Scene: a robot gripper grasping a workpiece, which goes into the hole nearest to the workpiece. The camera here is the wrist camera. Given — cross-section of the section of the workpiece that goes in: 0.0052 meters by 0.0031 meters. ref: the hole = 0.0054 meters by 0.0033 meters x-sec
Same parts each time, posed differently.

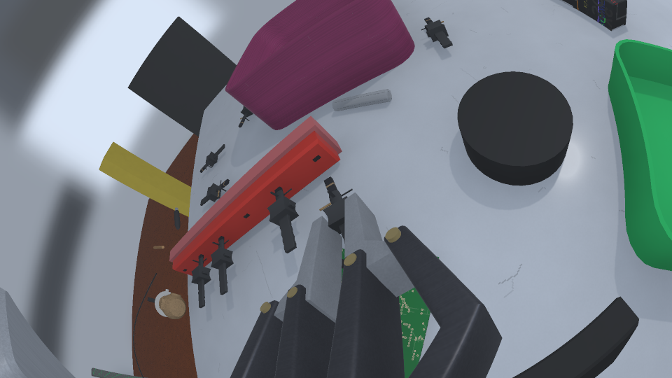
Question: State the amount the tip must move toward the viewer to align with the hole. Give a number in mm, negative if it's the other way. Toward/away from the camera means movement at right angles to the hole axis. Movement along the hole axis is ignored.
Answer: 2.7
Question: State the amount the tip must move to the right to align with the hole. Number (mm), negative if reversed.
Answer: -1.9
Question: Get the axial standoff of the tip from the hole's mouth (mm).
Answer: 18.9 mm

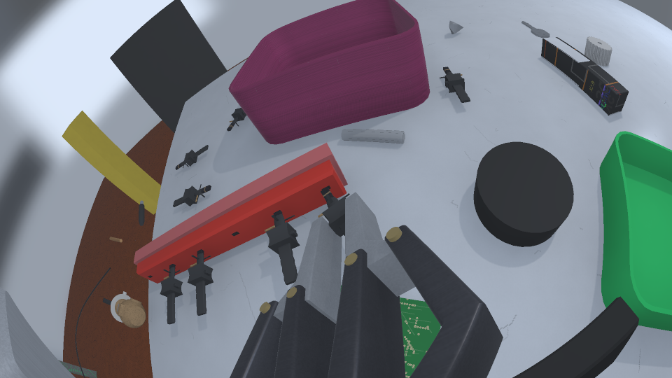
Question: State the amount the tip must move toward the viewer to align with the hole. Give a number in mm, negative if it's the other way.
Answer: 0.2
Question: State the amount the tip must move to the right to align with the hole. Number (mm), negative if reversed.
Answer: 1.3
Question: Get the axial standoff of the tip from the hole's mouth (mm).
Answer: 0.8 mm

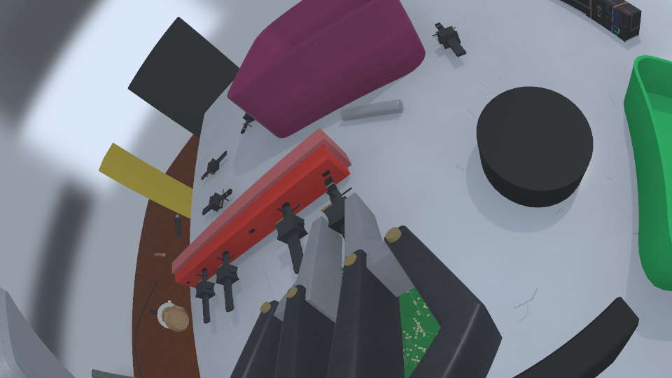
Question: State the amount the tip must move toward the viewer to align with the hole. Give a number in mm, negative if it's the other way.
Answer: 0.0
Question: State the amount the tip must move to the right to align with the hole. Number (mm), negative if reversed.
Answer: 0.0
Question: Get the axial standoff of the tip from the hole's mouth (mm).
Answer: 5.4 mm

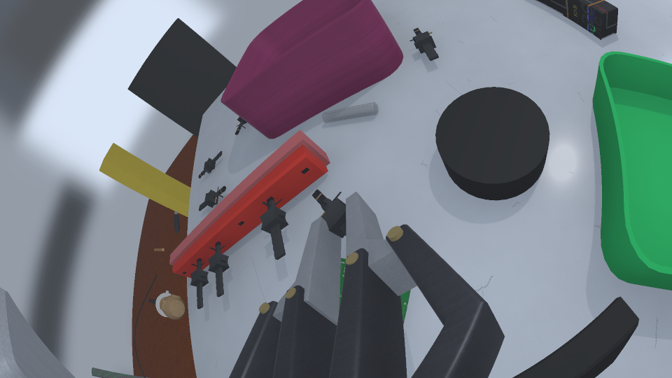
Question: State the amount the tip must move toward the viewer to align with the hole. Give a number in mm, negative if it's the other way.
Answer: -2.5
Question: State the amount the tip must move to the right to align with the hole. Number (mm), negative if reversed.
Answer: -2.1
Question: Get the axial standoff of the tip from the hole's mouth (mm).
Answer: 24.8 mm

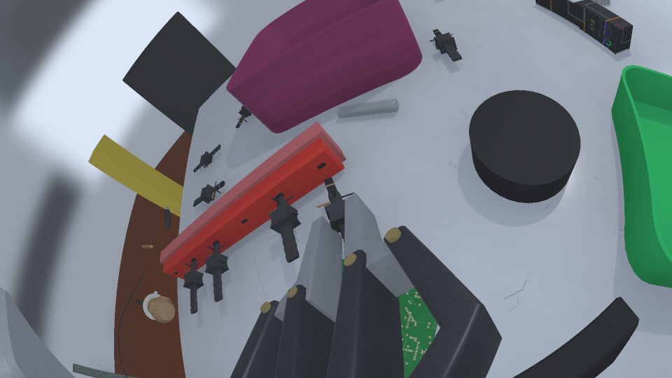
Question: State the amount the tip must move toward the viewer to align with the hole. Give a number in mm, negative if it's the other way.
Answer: 1.7
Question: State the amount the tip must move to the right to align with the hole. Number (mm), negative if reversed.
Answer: -0.6
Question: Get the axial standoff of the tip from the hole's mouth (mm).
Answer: 11.8 mm

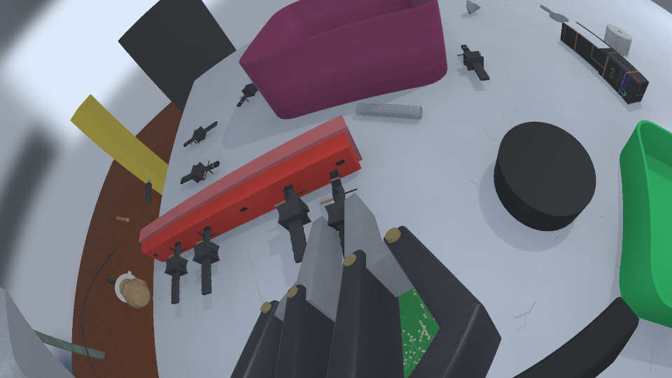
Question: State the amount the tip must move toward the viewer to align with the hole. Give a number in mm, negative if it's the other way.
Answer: 2.1
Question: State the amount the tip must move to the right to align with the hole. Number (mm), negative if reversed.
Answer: 5.4
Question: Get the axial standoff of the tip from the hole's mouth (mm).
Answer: 3.6 mm
